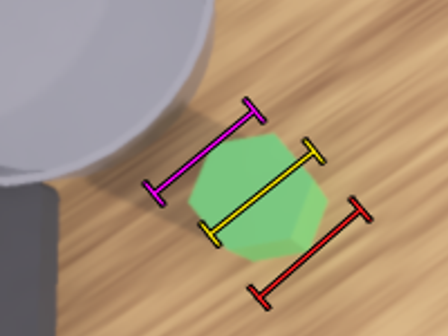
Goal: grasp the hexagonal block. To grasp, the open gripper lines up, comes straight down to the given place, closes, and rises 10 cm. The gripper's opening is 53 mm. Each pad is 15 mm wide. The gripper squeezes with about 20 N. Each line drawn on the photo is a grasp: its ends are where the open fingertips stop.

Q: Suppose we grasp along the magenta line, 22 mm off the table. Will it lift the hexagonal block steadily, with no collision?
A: No.
